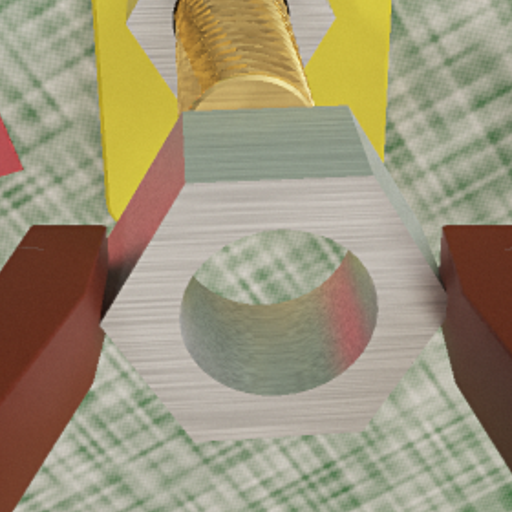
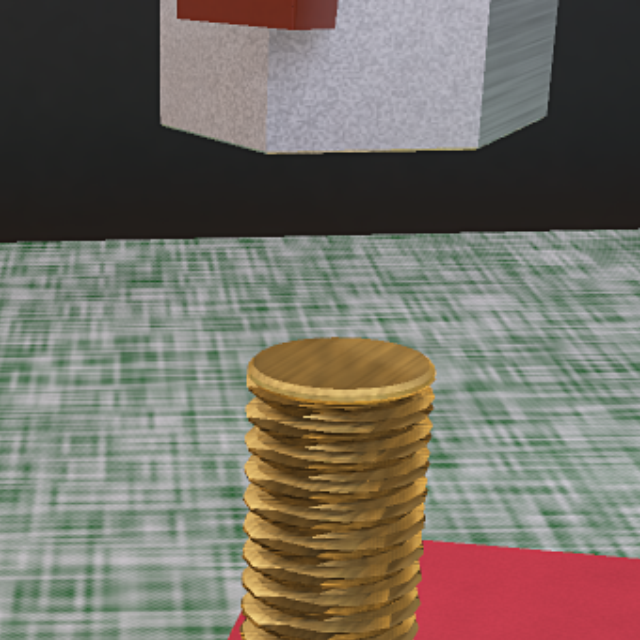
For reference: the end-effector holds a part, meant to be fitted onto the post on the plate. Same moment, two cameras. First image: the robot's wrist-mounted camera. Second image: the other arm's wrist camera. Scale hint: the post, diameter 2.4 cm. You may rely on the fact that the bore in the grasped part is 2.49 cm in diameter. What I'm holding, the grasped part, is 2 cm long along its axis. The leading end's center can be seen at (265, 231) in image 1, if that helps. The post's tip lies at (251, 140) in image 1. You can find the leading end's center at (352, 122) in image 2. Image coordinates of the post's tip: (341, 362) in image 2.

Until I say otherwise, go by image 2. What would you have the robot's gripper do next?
It's lined up and straight, so push it straight on.
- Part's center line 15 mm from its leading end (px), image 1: (275, 291)
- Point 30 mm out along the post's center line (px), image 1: (266, 235)
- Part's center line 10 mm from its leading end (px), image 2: (356, 29)
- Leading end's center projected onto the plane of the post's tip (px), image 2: (340, 361)
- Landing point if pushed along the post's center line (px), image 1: (250, 141)
